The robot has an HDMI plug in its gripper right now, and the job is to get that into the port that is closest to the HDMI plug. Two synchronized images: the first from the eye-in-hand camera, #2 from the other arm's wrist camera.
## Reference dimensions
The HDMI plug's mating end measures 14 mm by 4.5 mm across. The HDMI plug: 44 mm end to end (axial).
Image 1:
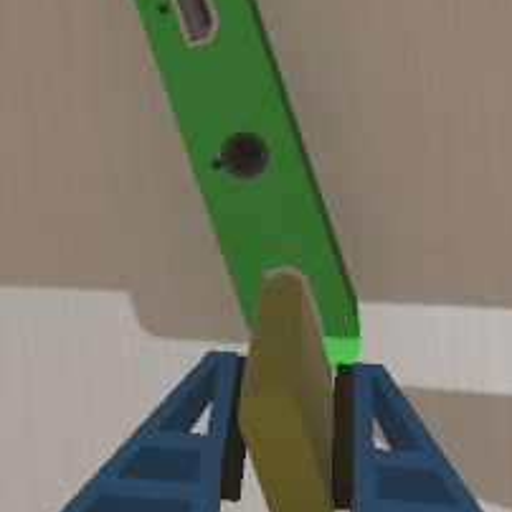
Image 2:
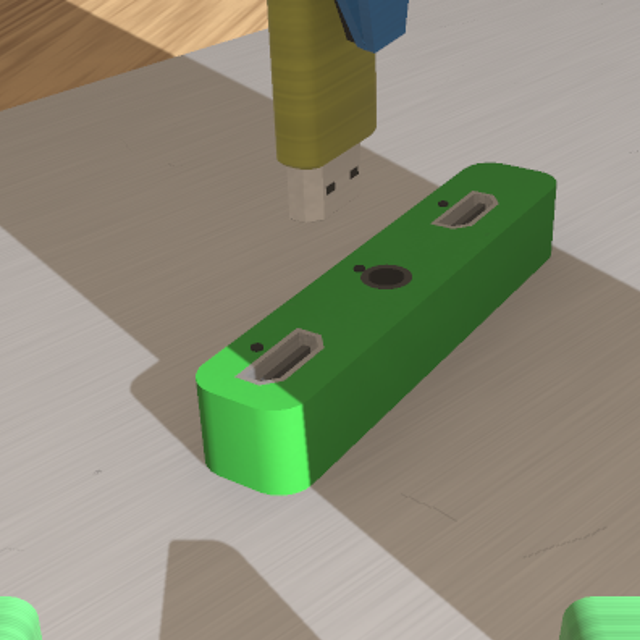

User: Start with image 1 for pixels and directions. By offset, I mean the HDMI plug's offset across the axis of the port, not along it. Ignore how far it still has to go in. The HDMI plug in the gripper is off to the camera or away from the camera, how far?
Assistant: To the camera, 8.9 mm.
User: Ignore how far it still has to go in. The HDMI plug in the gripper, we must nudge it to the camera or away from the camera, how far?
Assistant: Away from the camera, 8.9 mm.
